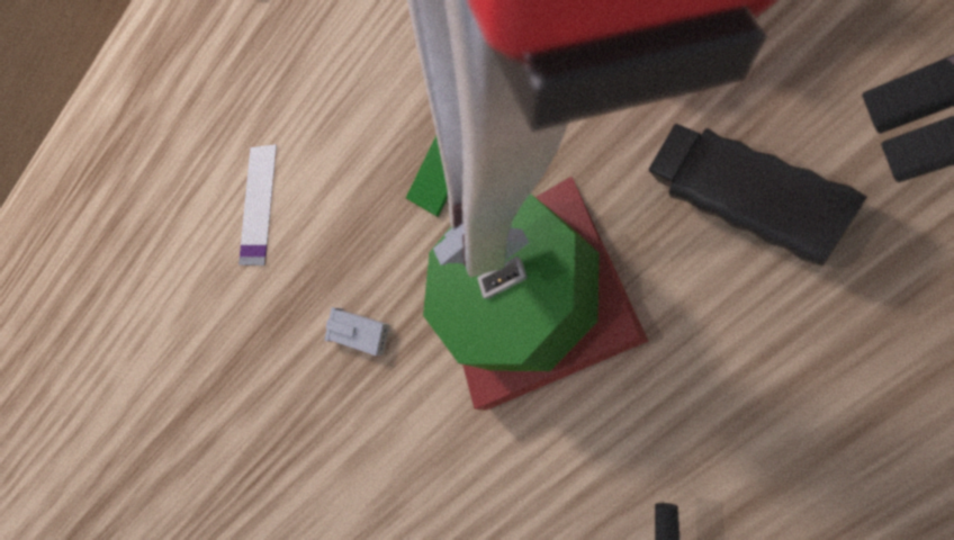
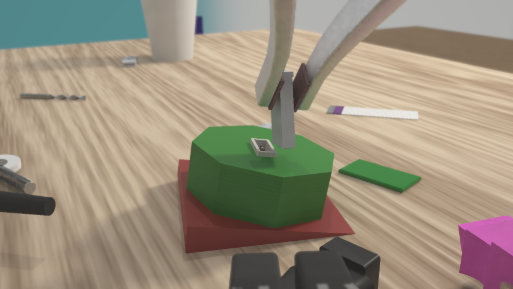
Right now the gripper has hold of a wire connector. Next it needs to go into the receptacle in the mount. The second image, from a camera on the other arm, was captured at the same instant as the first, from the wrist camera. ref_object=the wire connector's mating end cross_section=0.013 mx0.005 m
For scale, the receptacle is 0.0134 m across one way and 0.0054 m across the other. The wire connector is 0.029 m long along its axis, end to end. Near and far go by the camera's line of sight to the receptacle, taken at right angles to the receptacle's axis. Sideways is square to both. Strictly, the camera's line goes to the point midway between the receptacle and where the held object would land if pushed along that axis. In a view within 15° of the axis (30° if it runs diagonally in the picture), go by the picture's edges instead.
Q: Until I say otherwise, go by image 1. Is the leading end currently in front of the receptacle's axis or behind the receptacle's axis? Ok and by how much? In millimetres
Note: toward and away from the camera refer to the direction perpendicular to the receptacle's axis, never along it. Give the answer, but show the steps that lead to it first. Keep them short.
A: Image 1: leading end at (511, 247), receptacle at (500, 277)
Image 2: leading end at (283, 145), receptacle at (263, 145)
Let g be the gap along the axis, d the offset away from image 1's camera, and s the offset downward in image 1
s ≈ -10.0 mm
In image 1 it looks 1.0 mm out along the axis: 0.55 g + 0.83 d + 0.04 s = 1.0
In image 2 it looks 1.2 mm out along the axis: 0.95 g + 0.25 d + 0.19 s = 1.2
Solving: g = 3.4 mm, d = -0.6 mm
Final answer: In front, 0.6 mm

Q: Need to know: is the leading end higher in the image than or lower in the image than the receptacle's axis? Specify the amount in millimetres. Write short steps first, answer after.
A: Leading end at (511, 247), receptacle at (500, 277)
Gap along the axis ≈ 3.4 mm
Pushed straight in, it lands at (516, 250)
Its miss has a component of 31.3 px toward the top of the picture
Scale that way ≈ 3.12 px/mm
Offset = 31.3 / 3.12 = 10.0 mm
Final answer: Higher, 10.0 mm

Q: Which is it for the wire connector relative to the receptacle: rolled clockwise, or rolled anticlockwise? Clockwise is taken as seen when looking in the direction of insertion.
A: Anticlockwise
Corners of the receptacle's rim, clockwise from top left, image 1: (481, 279), (515, 260), (520, 275), (485, 293)
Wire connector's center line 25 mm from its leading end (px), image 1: (461, 243)
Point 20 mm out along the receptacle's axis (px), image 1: (466, 260)
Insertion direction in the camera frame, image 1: [0.53, 0.25, 0.81]
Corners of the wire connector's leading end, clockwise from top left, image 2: (272, 143), (284, 142), (295, 147), (282, 149)
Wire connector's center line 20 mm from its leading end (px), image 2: (281, 94)
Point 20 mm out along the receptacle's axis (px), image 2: (271, 97)
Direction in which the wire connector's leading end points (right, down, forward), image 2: [0.06, 0.98, 0.19]
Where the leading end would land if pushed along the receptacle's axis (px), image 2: (282, 153)
